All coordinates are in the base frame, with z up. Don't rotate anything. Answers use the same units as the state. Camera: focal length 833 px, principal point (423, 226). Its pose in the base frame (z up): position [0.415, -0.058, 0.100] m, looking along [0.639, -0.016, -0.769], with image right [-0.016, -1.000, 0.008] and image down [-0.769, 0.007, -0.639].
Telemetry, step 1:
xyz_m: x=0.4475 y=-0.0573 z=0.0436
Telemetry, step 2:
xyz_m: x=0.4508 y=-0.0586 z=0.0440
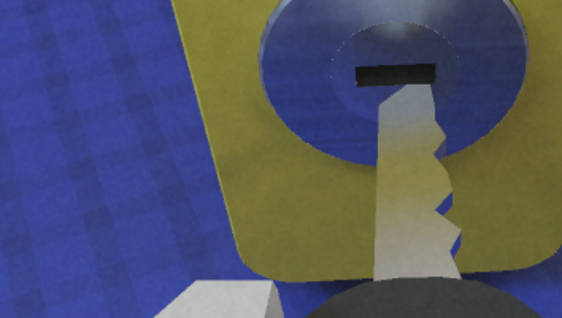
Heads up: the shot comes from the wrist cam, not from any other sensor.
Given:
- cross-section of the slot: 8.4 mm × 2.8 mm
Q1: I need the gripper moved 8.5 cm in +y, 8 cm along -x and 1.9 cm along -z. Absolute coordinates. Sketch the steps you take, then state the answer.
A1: Now at x=0.4508 y=-0.0586 z=0.0440
Move by x=-0.0800 y=0.0850 z=-0.0190
x: 0.4508 - 0.0800 = 0.3708
y: -0.0586 + 0.0850 = 0.0264
z: 0.0440 - 0.0190 = 0.0250
Answer: x=0.3708 y=0.0264 z=0.0250

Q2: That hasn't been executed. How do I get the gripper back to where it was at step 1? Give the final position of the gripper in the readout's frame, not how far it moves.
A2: x=0.4475 y=-0.0573 z=0.0436
